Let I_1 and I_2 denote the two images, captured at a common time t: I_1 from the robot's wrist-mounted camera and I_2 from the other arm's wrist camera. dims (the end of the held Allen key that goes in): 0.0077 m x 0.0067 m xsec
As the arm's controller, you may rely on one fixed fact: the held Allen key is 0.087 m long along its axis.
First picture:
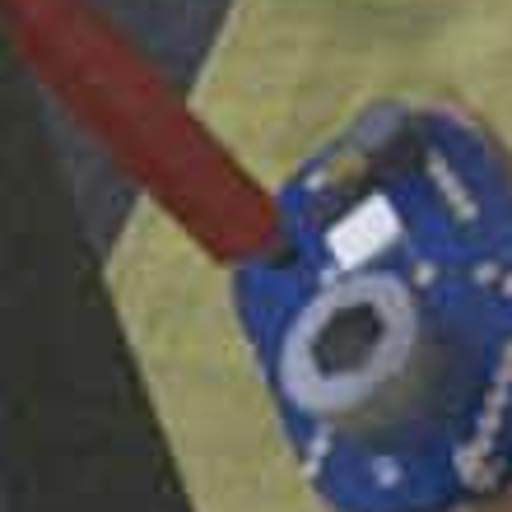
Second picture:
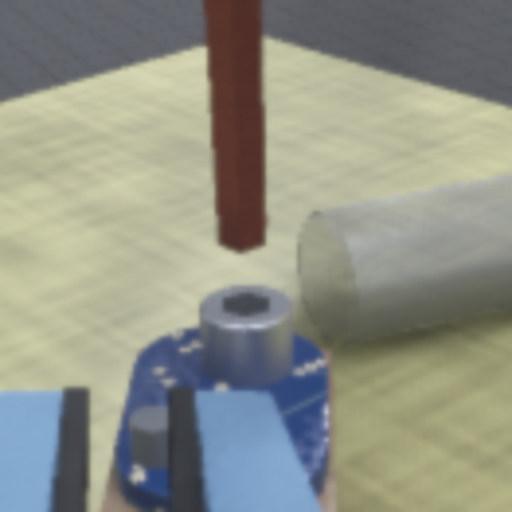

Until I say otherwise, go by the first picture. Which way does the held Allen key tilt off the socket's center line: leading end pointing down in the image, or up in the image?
Down
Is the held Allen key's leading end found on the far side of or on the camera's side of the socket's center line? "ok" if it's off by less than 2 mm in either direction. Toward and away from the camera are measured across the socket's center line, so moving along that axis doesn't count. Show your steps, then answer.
The first picture: leading end at [252, 238], socket at [346, 339]
The second picture: leading end at [242, 238], socket at [246, 304]
Let g be the gap along the axis, d the offset away from the first picture's camera, and s the offset downward in the first picture
s ≈ -1.3 mm
In the first picture it looks 11.8 mm out along the axis: 0.71 g + 0.7 d = 11.8
In the second picture it looks 9.3 mm out along the axis: 0.89 g - 0.45 d + 0.1 s = 9.3
Solving: g = 12.6 mm, d = 4.0 mm
Answer: Far side
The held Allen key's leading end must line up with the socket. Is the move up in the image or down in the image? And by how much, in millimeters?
Down, 1.3 mm
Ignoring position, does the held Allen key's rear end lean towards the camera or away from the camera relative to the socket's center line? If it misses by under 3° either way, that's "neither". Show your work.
If it were straight, the held Allen key would be seen about 50° from end-on
It's seen about 68° from end-on
Its rear end leans 68 - 50 = 18° away from the camera, so its leading end points towards the camera
Answer: Away
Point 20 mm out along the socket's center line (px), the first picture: [212, 225]
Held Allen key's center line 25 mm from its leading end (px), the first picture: [57, 30]
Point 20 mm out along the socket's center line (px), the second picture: [244, 177]
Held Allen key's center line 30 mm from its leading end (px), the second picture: [235, 56]
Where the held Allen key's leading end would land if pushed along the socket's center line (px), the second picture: [243, 317]
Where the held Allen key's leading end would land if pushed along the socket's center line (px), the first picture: [333, 307]
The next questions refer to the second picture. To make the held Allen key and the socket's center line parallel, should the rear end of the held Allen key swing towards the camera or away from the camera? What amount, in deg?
Away, 18°
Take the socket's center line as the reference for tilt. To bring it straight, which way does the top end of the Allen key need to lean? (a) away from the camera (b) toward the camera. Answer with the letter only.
a
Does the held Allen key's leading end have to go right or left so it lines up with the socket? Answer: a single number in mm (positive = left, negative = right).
-0.4
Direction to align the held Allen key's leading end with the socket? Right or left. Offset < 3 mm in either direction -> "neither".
neither
